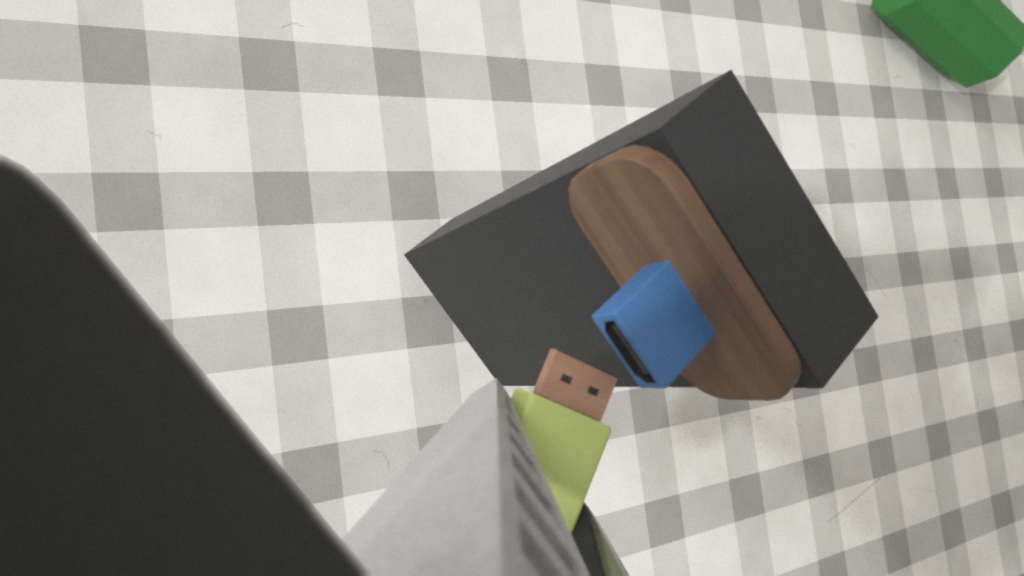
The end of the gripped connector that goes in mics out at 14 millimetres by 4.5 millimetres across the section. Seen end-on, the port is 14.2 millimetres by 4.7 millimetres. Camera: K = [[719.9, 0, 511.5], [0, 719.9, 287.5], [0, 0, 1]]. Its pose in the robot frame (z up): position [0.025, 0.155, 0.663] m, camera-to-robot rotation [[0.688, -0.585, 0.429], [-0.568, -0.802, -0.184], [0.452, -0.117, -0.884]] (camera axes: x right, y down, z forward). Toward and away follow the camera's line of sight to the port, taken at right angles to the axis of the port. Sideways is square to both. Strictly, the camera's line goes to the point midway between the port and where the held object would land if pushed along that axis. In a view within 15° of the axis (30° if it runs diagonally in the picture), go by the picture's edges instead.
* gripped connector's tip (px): (582, 361)
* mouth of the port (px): (627, 352)
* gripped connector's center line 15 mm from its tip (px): (552, 437)
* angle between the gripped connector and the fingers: 70°
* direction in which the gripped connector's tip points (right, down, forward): [0.39, -0.91, 0.14]
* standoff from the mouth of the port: 0.005 m
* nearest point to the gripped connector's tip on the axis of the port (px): (609, 370)
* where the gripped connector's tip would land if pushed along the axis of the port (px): (600, 344)
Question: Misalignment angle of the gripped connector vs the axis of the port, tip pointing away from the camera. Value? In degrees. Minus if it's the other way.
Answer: -21
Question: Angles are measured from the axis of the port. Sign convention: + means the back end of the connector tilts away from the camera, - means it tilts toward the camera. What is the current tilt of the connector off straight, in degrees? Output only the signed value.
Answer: +21
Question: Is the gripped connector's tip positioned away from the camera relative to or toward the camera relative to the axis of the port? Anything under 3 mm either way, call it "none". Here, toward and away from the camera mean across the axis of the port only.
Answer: away
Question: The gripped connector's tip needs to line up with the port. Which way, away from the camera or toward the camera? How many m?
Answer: toward, 0.006 m
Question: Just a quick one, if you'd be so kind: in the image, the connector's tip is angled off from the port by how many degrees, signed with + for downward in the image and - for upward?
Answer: -23°
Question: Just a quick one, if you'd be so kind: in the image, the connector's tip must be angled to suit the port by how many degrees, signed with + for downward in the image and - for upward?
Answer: +23°
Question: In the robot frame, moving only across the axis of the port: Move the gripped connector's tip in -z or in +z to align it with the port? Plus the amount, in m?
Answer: +z, 0.007 m
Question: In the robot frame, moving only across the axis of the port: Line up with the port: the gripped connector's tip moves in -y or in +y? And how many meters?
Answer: -y, 0.002 m
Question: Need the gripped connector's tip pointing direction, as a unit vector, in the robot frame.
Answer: [0.86, 0.49, 0.16]
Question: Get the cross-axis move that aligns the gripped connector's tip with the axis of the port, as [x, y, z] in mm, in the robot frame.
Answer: [0.0, -2.1, 6.8]
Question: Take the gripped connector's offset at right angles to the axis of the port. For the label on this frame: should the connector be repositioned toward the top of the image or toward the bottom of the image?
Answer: Bottom
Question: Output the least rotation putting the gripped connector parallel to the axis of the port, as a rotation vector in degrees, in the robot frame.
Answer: [0, 9, -29]
